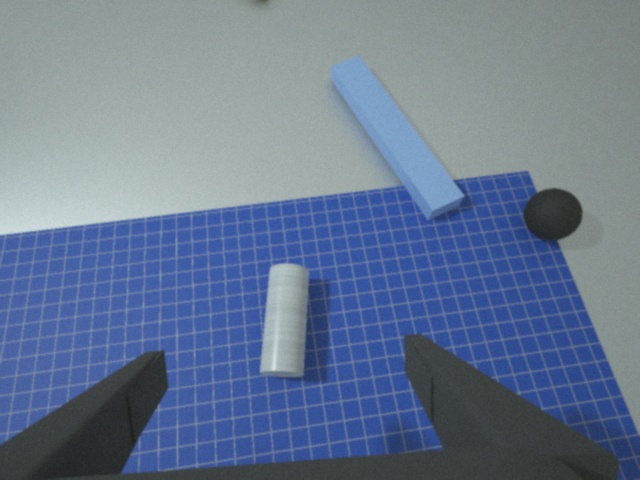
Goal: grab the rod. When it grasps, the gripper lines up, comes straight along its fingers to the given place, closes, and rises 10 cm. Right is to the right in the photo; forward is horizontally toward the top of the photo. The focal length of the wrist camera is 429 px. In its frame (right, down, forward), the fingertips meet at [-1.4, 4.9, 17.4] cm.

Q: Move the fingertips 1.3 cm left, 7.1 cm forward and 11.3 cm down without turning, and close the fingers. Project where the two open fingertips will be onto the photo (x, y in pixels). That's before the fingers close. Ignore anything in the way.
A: [213, 289] and [348, 281]

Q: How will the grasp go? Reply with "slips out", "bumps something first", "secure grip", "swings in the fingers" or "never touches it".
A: secure grip
